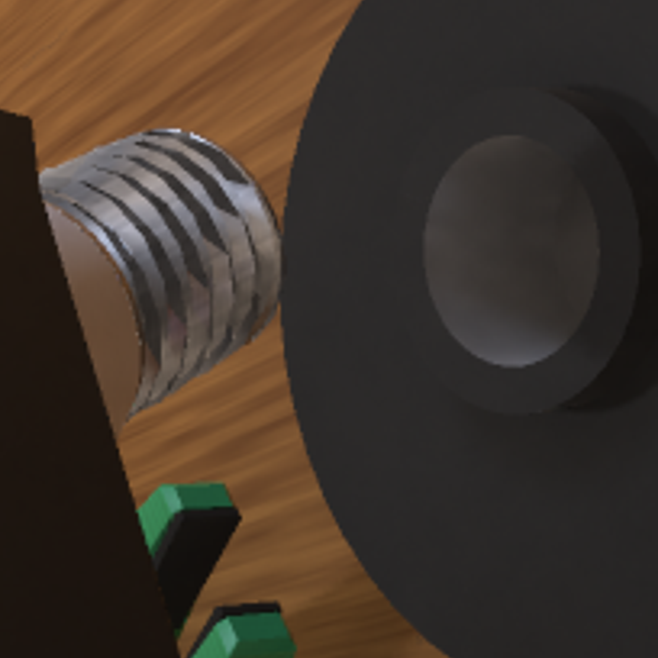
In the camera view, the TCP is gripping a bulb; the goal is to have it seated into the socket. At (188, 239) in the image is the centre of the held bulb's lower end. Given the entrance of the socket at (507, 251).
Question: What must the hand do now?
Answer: Tilt the bulb's back end 18 degrees up in the image and 13 degrees farther from the camera, pivoting on its leading end. Shift the bulb 3 mm down in the image and 11 mm closer to the camera. Then slide it straight in.

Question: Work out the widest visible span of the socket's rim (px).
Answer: 230 px

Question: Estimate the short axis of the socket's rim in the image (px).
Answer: 174 px

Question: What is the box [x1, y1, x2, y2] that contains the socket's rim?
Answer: [424, 135, 599, 365]

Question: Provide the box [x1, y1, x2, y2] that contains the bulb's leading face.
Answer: [101, 132, 282, 342]

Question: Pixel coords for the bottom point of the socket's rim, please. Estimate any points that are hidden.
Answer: (511, 366)

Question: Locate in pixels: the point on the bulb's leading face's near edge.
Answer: (278, 227)

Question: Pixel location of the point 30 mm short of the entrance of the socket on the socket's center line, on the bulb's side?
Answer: (323, 260)

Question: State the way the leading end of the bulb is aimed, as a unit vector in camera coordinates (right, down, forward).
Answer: [0.65, -0.22, 0.72]

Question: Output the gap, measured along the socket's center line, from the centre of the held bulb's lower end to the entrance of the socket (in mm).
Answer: 39 mm

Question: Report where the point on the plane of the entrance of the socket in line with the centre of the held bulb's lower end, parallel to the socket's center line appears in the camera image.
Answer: (437, 230)
